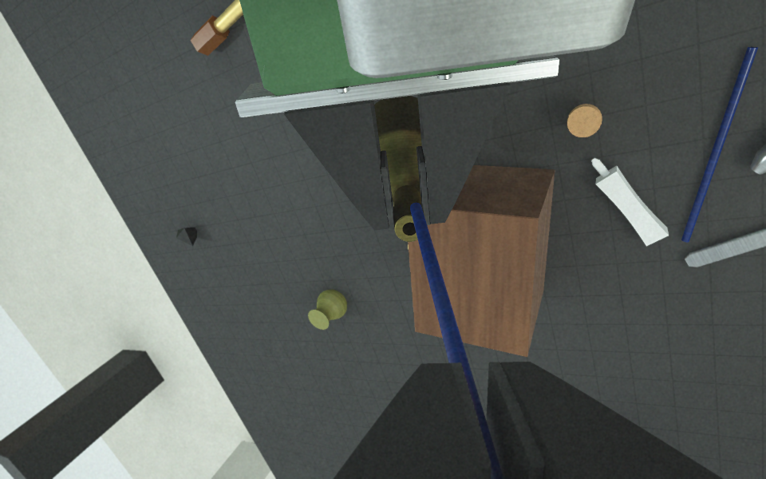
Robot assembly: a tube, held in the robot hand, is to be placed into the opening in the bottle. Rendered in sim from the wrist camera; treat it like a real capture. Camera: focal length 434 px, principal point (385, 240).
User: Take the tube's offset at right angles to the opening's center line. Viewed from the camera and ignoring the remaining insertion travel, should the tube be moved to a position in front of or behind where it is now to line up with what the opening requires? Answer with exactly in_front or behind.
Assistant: behind

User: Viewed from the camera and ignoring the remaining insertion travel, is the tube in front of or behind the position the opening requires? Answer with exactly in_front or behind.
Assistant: in_front

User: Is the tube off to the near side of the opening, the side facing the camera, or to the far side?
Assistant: near

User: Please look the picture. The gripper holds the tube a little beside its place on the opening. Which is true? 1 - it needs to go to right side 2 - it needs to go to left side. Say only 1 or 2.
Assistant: 2

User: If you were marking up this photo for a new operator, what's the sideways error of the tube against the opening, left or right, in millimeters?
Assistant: Right, 3.3 mm

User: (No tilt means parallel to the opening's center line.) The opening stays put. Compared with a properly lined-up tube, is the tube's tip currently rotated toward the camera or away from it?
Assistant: The tip is rotated 3° toward the camera.

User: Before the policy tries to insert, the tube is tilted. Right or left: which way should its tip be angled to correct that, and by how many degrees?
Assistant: Right, 4 degrees

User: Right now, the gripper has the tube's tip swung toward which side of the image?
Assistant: Left
